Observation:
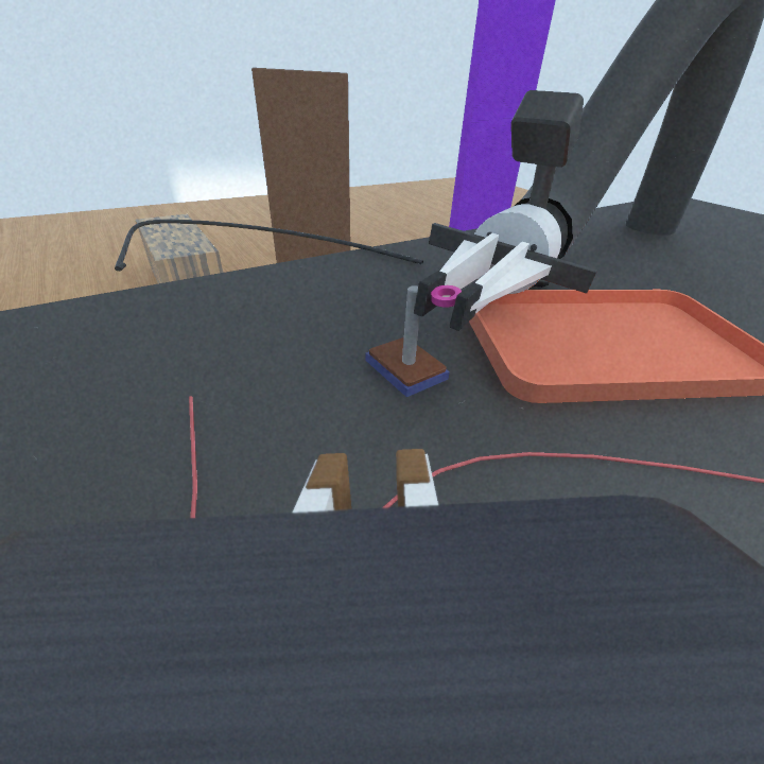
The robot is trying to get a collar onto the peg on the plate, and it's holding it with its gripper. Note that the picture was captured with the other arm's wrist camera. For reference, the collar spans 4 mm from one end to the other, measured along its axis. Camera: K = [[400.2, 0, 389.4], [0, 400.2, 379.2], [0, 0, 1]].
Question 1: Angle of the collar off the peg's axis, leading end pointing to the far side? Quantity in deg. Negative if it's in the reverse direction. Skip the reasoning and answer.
+5
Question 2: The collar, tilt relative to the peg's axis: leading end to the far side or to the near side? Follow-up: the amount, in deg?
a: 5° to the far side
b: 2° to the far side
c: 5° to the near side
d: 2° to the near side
a
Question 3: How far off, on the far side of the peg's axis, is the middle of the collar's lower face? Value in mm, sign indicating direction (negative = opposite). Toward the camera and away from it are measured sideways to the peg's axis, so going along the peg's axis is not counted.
-15.3
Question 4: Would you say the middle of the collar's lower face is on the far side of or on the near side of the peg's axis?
Near side
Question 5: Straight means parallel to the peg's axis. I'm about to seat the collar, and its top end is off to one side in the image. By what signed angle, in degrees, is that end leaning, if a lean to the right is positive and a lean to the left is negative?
-7°
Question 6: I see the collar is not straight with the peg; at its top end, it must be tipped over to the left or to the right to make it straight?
It must be tipped to the right.
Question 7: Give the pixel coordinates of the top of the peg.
x=415, y=288
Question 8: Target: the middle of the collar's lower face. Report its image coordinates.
x=446, y=299
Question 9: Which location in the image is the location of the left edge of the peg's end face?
x=408, y=287
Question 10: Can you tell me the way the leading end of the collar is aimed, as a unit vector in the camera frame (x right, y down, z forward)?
[0.09, 0.75, 0.66]
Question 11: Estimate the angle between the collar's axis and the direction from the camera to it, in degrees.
60°
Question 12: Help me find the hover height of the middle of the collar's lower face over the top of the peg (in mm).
2.2 mm
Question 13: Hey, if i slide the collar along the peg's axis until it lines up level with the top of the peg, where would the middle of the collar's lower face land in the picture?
x=445, y=303
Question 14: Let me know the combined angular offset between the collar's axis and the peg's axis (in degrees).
9°
